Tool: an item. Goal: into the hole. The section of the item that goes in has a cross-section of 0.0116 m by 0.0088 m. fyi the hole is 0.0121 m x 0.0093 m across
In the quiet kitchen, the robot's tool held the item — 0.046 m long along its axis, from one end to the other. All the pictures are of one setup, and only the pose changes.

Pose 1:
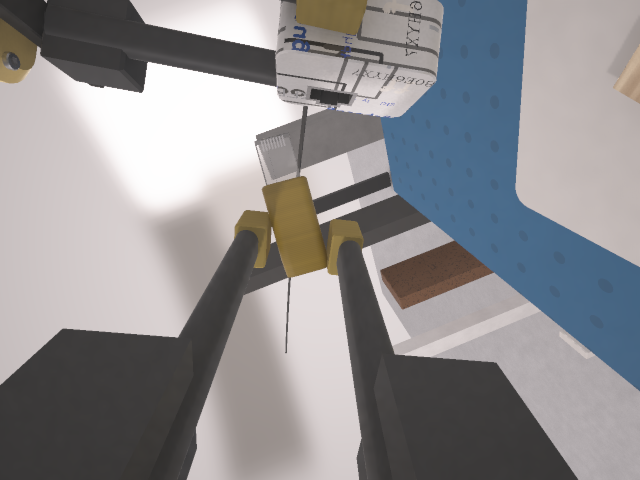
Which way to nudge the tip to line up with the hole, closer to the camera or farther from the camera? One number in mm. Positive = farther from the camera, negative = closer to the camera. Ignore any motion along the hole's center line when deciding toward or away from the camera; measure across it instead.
-14
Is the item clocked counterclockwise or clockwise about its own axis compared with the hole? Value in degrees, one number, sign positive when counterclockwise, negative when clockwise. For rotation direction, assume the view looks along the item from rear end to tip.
3
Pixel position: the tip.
x=272, y=139
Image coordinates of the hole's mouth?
x=330, y=96
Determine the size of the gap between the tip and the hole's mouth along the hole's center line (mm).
11 mm

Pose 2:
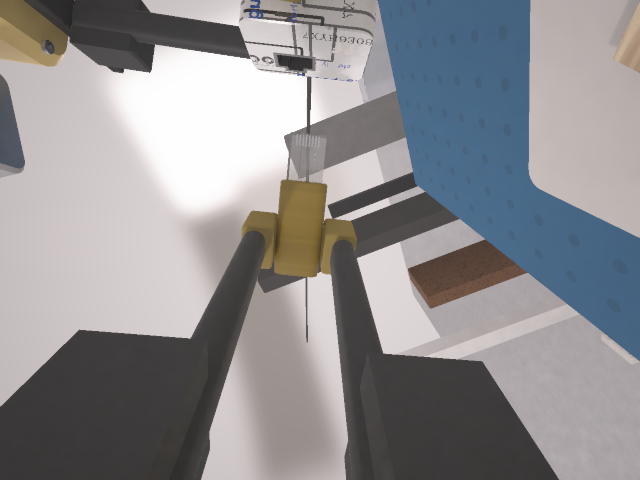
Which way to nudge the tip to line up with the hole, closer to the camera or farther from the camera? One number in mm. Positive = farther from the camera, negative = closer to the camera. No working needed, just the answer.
9
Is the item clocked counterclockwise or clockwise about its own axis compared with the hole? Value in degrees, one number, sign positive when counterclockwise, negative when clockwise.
0
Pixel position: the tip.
x=309, y=135
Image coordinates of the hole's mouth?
x=295, y=62
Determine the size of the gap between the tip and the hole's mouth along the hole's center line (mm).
27 mm

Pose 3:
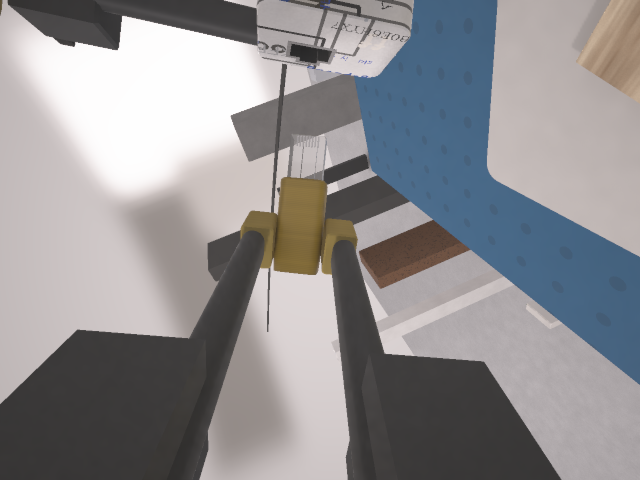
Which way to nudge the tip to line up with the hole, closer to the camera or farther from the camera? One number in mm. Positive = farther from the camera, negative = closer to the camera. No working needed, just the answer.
-10
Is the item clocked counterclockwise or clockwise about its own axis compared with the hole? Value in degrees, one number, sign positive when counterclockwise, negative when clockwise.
14
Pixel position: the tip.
x=309, y=137
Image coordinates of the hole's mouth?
x=310, y=53
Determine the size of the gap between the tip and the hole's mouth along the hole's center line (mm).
23 mm

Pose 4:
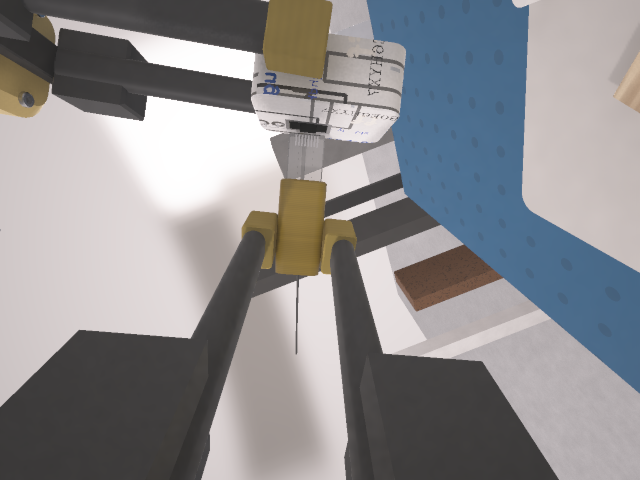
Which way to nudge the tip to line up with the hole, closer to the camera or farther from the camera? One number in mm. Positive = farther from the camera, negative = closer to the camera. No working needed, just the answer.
-4
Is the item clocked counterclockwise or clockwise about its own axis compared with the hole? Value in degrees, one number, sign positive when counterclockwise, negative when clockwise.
0
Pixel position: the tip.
x=307, y=136
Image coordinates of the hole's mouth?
x=308, y=127
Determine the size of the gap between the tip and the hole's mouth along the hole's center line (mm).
2 mm

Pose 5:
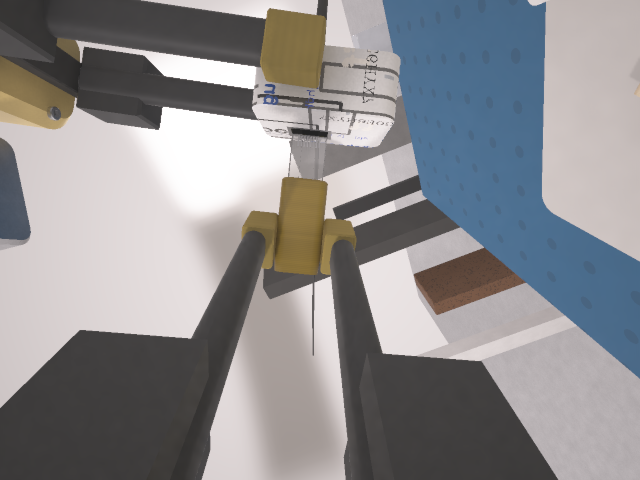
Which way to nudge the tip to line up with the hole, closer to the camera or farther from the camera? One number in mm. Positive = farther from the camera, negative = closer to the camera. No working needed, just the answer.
-2
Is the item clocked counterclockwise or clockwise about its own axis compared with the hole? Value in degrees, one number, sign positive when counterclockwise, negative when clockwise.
-3
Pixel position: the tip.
x=309, y=137
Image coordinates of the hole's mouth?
x=309, y=133
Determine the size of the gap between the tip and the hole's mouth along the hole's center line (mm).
1 mm

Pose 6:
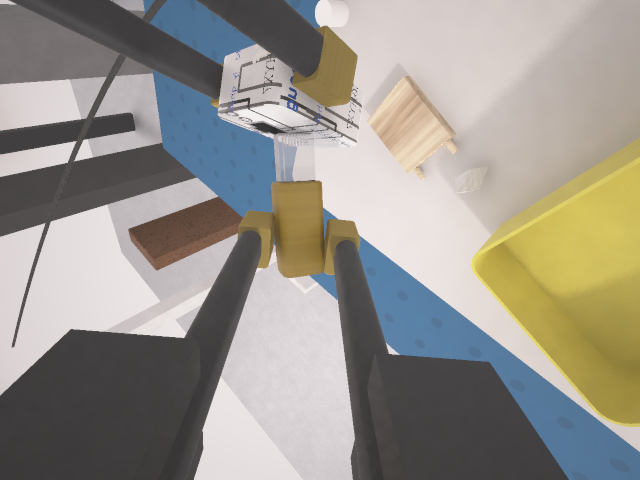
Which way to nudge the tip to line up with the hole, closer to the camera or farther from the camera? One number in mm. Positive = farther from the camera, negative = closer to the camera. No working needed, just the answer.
6
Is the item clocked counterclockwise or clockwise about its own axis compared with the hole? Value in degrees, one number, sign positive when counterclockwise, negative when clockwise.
29
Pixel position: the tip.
x=293, y=134
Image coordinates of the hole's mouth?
x=270, y=129
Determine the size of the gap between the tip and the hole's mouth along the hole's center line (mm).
2 mm

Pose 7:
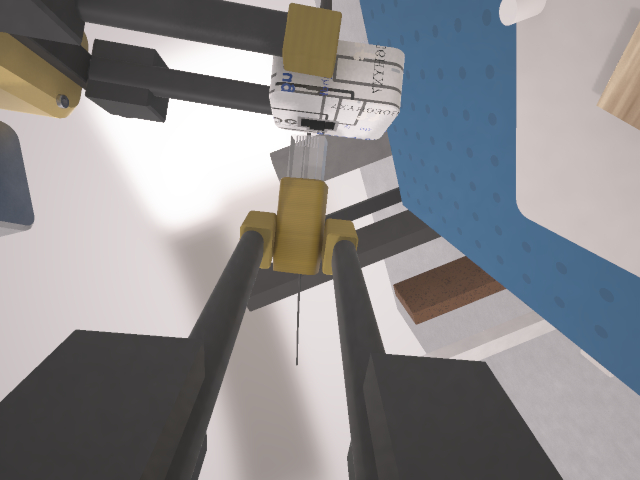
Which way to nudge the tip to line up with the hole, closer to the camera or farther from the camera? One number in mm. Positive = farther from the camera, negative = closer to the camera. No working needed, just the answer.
5
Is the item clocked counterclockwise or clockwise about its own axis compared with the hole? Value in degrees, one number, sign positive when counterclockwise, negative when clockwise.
12
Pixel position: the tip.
x=309, y=137
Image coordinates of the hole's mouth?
x=317, y=124
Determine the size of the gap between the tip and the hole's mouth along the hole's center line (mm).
7 mm

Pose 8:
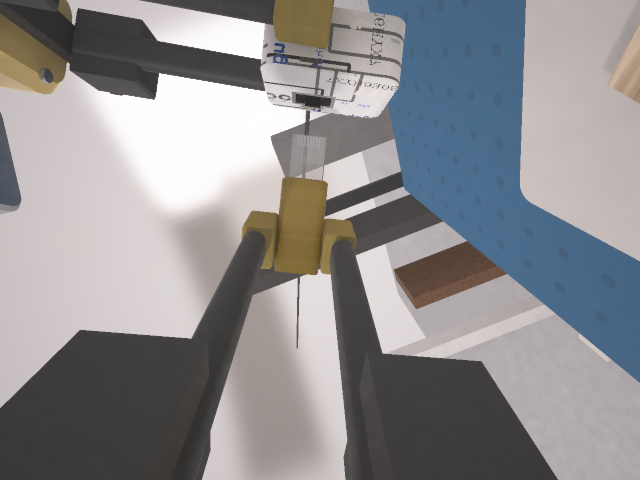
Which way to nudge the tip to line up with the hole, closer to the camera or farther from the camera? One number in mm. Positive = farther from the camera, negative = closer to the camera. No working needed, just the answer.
0
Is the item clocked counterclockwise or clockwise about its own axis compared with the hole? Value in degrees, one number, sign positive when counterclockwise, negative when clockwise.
0
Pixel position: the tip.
x=309, y=137
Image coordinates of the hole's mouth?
x=313, y=100
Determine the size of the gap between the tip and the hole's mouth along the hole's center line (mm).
13 mm
